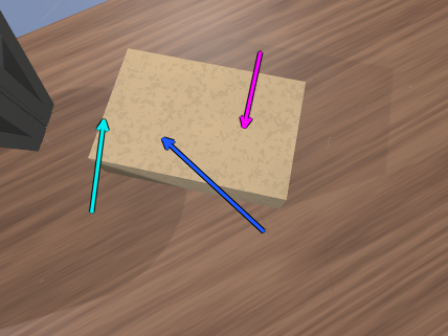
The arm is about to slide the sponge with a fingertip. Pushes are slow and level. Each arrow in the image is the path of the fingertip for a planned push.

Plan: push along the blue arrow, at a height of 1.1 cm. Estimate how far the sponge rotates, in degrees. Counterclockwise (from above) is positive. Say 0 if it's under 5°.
-8
